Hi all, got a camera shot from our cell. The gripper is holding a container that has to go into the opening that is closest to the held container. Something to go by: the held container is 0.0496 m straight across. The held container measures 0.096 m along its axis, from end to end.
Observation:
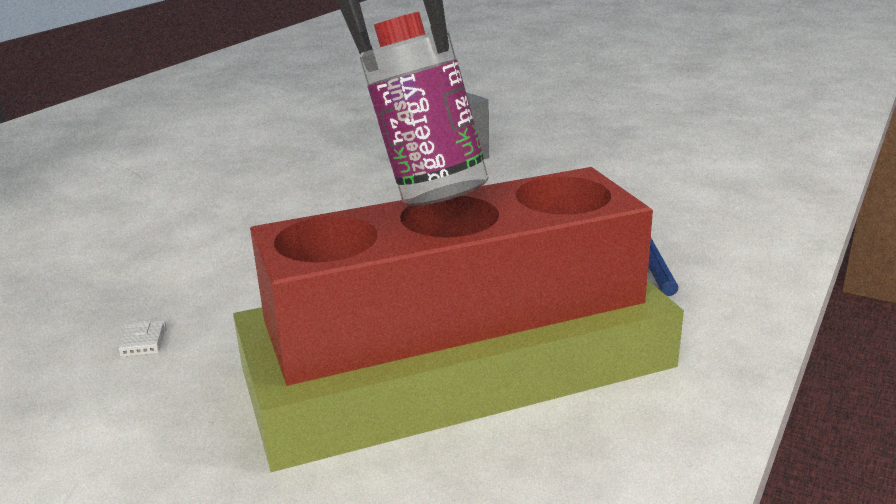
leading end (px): (446, 192)
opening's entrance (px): (449, 215)
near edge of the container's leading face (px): (444, 200)
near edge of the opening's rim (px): (450, 237)
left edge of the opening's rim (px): (400, 217)
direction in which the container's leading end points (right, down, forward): [0.27, 0.93, 0.24]
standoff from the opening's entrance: 17.2 mm
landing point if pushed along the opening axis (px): (447, 220)

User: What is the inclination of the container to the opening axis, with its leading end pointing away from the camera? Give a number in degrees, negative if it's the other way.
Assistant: -13

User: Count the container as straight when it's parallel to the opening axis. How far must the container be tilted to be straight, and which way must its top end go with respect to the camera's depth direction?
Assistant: 13 degrees, top end toward the camera

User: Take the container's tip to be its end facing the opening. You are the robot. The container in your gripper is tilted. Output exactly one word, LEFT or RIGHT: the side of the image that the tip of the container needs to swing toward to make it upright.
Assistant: LEFT

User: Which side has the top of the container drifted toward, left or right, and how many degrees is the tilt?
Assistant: Left, 14°

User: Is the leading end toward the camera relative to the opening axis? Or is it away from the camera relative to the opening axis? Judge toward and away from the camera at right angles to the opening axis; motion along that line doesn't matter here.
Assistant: toward
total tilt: 19°
